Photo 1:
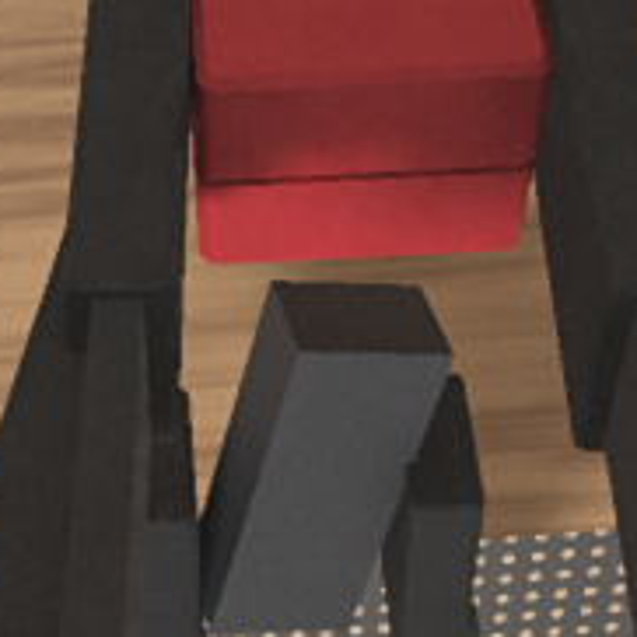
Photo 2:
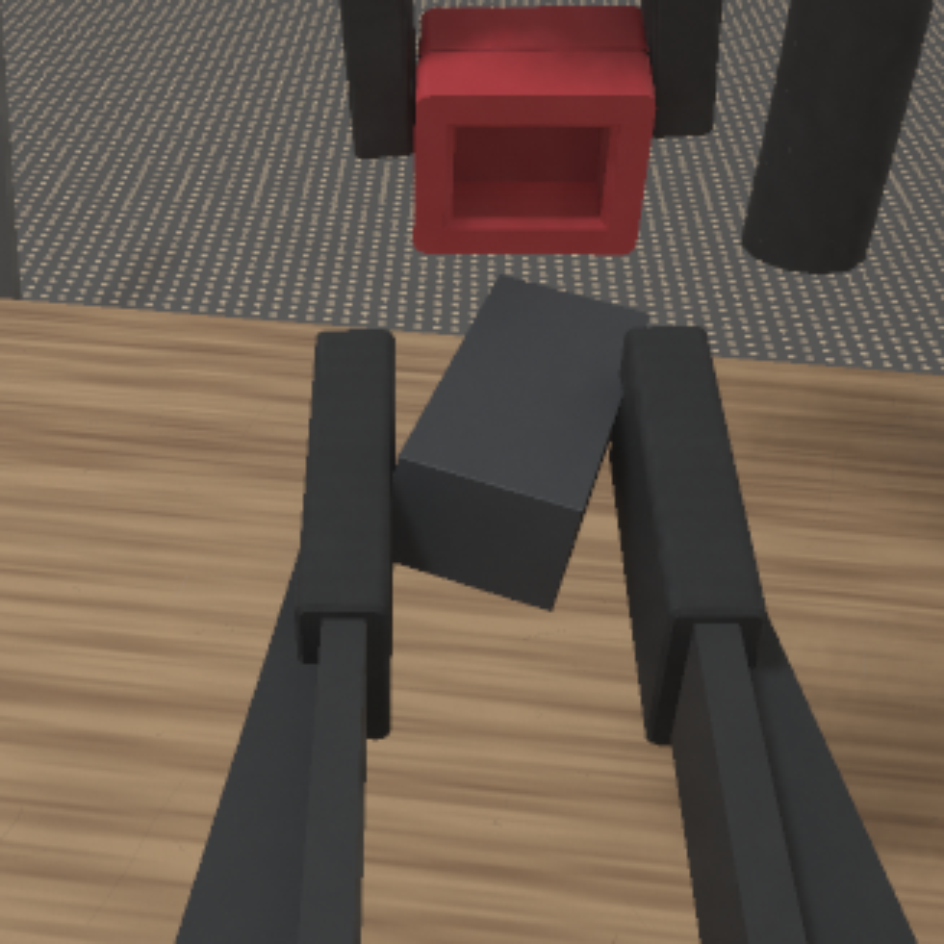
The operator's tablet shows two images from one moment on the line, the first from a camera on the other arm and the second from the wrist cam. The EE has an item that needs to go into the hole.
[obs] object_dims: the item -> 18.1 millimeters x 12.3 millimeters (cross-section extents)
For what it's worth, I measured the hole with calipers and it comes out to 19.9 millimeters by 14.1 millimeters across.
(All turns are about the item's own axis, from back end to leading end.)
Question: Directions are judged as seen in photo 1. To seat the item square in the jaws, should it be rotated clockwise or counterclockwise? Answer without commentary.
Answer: Clockwise
